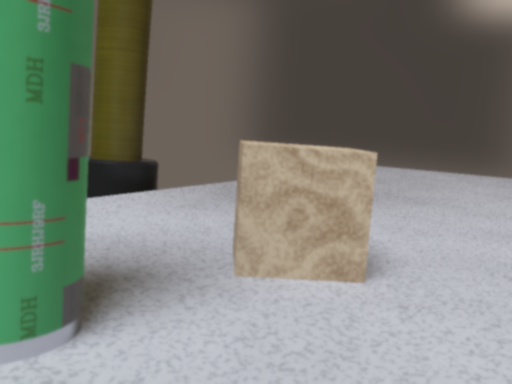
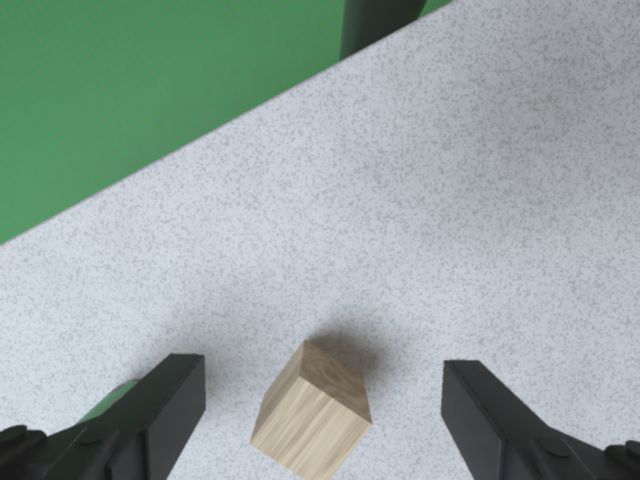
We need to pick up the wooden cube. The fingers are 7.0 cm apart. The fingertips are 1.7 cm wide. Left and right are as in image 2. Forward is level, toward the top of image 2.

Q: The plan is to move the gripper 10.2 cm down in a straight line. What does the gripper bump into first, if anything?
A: Nothing
